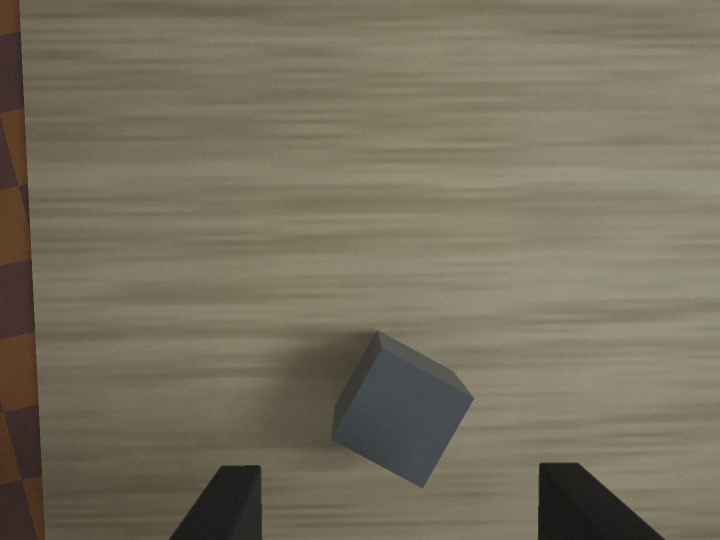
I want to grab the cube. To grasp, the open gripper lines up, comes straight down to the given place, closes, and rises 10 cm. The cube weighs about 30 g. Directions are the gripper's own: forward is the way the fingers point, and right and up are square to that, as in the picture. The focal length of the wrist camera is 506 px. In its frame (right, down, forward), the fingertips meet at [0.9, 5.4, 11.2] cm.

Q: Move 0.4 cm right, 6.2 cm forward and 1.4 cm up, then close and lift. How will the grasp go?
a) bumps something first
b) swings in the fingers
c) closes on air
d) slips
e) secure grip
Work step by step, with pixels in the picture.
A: Open fingertips: [305, 378] and [484, 377]
Their height above the table: 1.4 cm
Way in: clear.
The fingers overlap it by 1.8 cm from their tips.
Width at the pads: 4.1 cm
Once gripped, the pads press on it about 10° from head-on.
Weight: about 30 g
Center of mass: [398, 402], 0.8 cm horizontally from the middle of where it's gripped
The pads can hold that.
Answer: e

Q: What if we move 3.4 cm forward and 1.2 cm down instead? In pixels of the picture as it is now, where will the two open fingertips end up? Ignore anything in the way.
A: [284, 491] and [494, 489]

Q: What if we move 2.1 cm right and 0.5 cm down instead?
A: [357, 536] and [632, 533]

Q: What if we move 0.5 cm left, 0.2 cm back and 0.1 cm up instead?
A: [237, 515] and [518, 512]

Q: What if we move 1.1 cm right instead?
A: [312, 515] and [588, 512]
